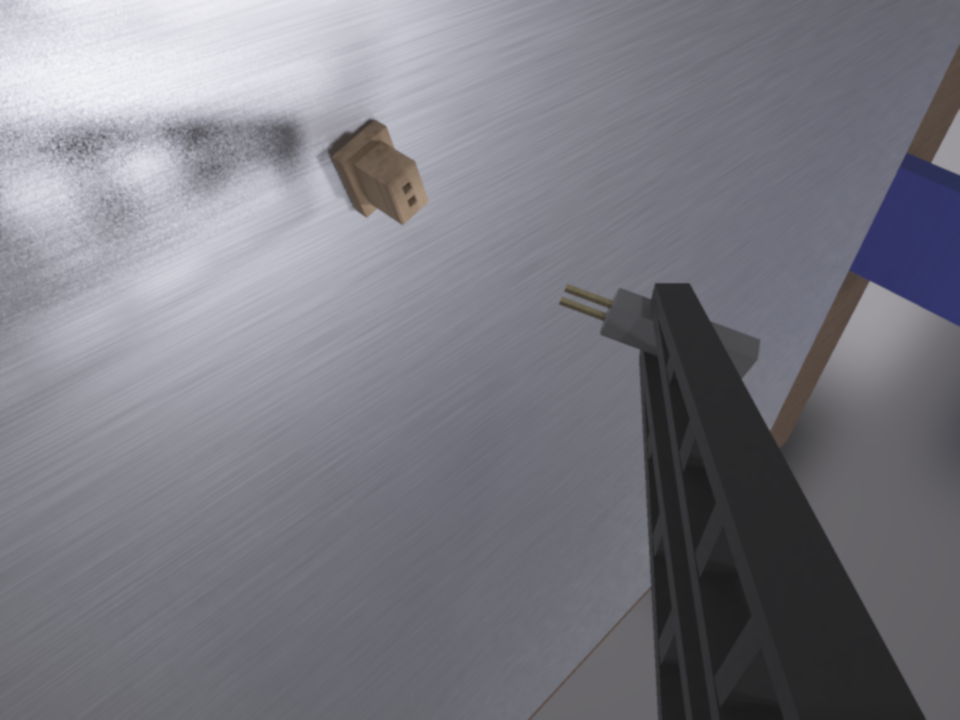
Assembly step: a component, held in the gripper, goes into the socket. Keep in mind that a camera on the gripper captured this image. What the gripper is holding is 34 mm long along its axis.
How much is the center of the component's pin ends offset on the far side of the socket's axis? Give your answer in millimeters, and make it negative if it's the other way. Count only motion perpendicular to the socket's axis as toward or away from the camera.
7.5
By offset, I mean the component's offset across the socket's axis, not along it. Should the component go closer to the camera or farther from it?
Closer
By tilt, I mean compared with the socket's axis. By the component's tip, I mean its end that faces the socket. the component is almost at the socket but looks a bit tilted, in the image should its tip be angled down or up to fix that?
its tip should be angled up.
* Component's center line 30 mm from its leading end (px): [728, 355]
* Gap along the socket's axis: 33.0 mm
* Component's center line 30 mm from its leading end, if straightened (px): [711, 388]
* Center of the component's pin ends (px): [562, 294]
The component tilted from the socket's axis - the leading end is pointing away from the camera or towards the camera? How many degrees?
Towards, 27.1°
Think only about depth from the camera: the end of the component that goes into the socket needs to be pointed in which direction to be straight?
Away from the camera
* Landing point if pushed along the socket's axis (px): [430, 209]
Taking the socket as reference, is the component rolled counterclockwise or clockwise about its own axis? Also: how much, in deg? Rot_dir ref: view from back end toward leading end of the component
Clockwise, 13.9°
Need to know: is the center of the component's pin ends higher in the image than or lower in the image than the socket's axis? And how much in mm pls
Lower, 0.3 mm
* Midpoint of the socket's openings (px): [410, 194]
